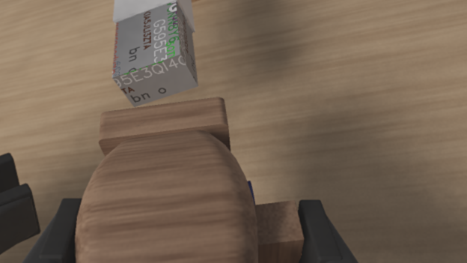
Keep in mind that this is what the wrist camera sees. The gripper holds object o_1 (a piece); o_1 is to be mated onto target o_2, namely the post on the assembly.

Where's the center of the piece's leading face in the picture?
(168, 130)
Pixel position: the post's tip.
(156, 82)
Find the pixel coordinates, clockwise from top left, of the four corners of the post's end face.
(111, 77), (180, 54), (198, 86), (134, 107)
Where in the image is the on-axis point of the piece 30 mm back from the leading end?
(173, 235)
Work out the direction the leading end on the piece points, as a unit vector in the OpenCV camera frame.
[-0.08, -0.73, 0.68]
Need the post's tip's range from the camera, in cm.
15.2 cm
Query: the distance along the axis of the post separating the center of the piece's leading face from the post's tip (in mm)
26.9 mm
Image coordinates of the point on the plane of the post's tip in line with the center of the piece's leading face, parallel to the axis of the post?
(165, 64)
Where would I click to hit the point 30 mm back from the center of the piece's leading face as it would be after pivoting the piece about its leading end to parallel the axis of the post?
(173, 232)
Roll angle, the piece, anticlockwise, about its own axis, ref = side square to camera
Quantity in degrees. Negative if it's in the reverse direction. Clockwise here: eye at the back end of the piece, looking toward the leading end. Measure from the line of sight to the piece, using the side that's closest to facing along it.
7.3
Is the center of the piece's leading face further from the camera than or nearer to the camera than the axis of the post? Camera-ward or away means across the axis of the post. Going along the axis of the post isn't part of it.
Nearer
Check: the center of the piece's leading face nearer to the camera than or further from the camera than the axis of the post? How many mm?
Nearer, 7.8 mm
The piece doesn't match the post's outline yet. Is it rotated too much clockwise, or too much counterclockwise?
It's rotated too much clockwise.
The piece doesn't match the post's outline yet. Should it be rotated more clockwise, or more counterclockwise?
It should be rotated more counterclockwise.
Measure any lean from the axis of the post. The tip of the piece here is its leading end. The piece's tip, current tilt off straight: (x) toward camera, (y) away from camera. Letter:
x
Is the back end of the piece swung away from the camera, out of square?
Yes
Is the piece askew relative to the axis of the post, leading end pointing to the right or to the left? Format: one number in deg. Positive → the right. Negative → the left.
0.0
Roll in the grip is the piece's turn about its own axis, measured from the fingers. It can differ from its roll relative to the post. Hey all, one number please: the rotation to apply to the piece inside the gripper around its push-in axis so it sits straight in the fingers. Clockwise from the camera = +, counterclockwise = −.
6.8°
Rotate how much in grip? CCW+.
-6.8°
